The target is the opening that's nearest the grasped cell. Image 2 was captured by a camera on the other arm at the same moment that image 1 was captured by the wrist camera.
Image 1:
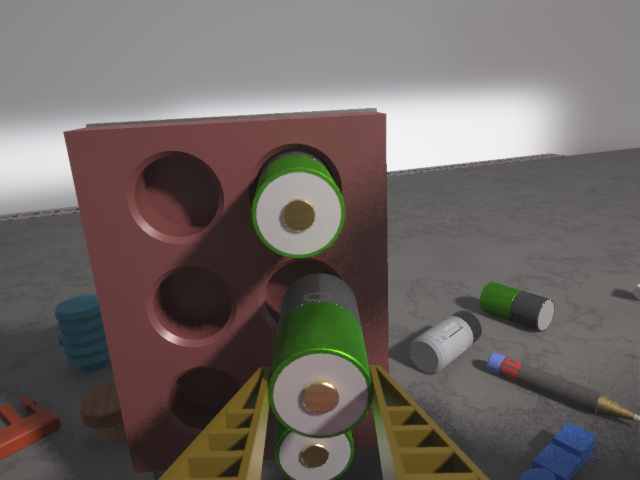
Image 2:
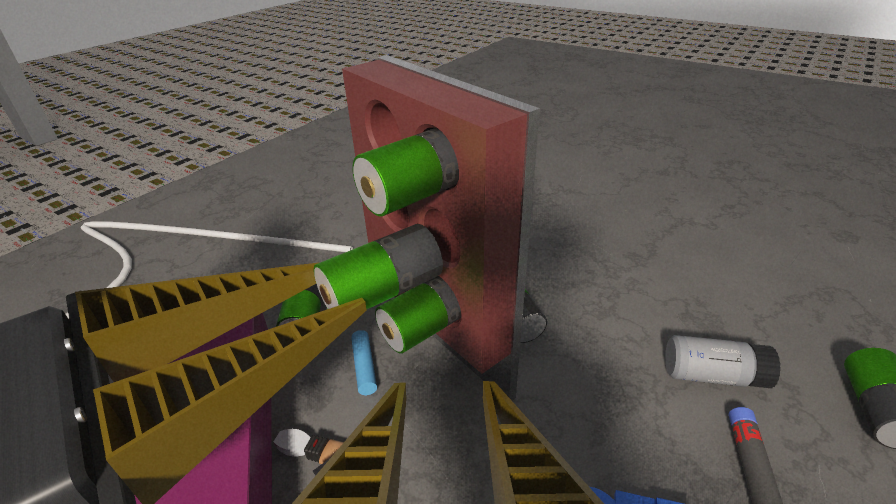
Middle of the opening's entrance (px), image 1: (302, 298)
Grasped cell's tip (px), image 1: (319, 307)
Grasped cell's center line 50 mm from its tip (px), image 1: (320, 395)
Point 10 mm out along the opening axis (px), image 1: (304, 310)
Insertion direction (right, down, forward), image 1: [-0.08, -0.30, 0.95]
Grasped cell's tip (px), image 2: (427, 249)
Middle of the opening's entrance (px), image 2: (438, 237)
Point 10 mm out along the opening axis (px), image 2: (421, 245)
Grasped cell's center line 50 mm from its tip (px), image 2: (326, 293)
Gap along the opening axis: 11 mm
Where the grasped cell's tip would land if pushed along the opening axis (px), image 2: (445, 240)
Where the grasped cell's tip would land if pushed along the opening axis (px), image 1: (317, 295)
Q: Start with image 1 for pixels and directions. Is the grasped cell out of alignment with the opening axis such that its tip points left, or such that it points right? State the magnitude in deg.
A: Right, 4°
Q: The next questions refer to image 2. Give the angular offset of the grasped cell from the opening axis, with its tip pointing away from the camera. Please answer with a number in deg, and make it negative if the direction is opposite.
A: -3
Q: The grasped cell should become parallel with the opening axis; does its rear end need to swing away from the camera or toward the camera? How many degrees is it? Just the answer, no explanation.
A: Toward, 3°
